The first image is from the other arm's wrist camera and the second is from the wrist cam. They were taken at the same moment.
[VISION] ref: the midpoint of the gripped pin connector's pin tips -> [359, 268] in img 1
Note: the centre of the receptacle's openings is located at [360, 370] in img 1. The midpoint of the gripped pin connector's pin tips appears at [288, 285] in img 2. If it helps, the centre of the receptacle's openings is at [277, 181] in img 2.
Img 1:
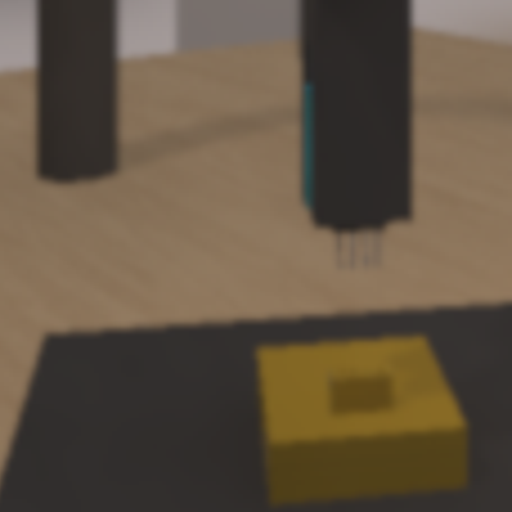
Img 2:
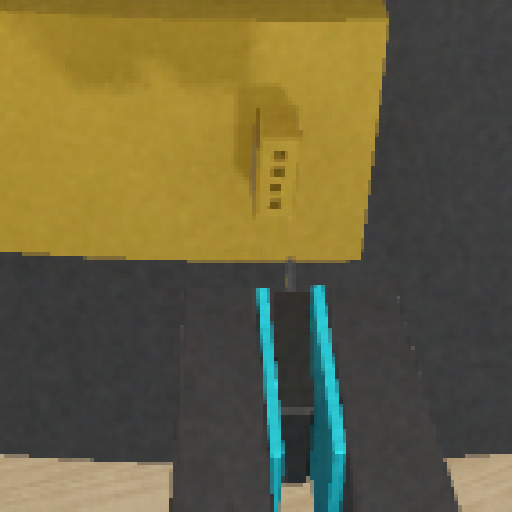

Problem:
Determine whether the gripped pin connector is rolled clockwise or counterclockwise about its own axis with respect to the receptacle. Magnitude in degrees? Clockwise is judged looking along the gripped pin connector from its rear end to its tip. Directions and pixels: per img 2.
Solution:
Counterclockwise, 3°

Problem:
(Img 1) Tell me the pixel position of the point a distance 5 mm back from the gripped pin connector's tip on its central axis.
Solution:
[358, 242]

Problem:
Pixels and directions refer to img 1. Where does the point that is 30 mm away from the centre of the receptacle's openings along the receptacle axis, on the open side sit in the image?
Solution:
[358, 219]

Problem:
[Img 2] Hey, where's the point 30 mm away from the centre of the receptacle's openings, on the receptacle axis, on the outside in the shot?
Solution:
[292, 340]

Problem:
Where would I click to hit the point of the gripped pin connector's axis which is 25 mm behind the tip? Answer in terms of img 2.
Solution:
[292, 440]

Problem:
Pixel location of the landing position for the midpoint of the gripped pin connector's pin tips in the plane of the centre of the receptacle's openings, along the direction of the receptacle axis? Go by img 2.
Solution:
[278, 181]

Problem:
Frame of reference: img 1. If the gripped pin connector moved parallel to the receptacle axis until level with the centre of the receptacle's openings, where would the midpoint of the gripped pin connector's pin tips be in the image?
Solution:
[360, 370]

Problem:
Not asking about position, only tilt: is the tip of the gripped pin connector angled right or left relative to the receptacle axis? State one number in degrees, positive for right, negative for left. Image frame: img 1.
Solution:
0
